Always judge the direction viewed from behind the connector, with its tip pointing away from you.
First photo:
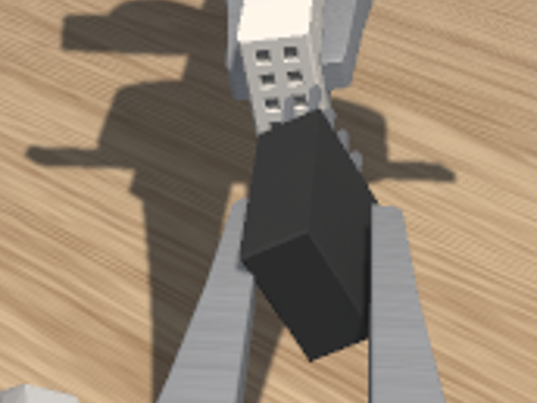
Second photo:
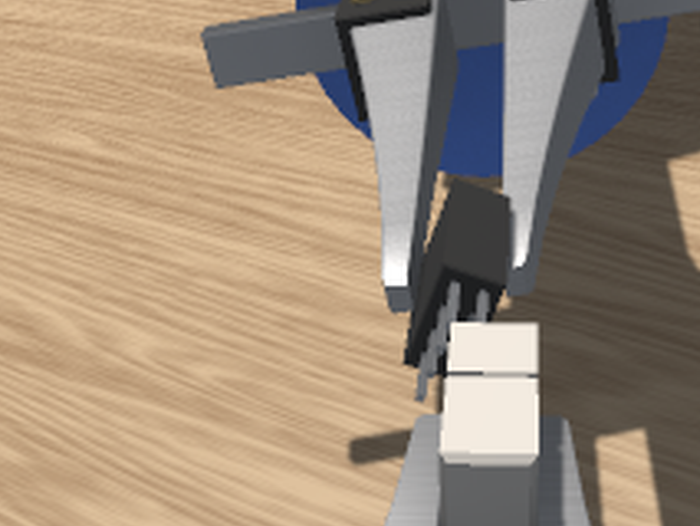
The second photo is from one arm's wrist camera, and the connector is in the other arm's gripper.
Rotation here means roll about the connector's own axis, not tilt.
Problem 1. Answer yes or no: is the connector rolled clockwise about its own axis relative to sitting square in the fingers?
no
